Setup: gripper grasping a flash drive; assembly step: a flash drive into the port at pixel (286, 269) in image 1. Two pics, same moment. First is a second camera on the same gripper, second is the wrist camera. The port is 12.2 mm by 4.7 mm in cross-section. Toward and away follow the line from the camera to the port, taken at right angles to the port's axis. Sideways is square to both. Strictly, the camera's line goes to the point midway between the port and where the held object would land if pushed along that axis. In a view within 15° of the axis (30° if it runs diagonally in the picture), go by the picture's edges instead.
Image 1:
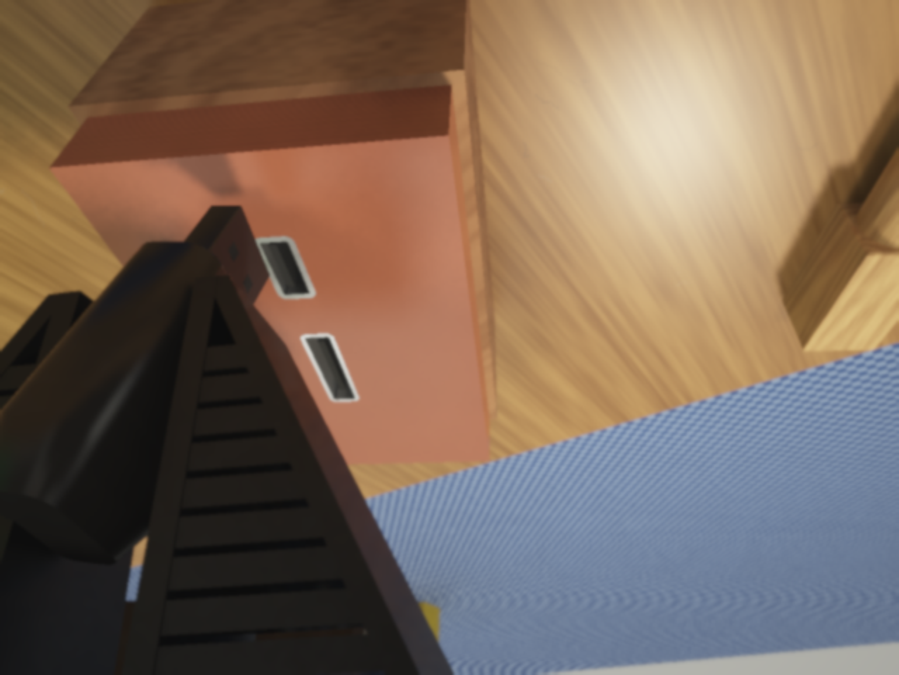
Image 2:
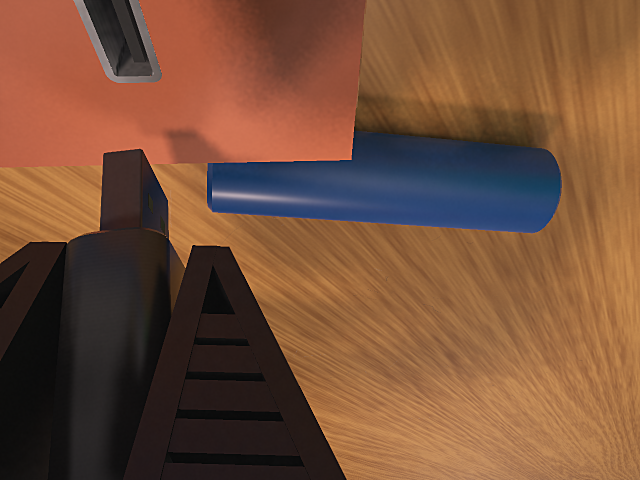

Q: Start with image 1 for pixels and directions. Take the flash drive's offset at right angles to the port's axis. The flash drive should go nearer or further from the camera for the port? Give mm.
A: Further, 13 mm.
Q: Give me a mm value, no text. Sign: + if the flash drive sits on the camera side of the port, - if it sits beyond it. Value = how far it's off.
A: 13
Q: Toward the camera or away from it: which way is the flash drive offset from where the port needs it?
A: Toward
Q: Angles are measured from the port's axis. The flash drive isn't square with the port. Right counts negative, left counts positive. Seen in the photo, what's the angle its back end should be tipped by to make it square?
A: -9°
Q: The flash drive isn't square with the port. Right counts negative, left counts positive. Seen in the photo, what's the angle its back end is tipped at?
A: 9°
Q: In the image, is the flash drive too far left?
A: Yes
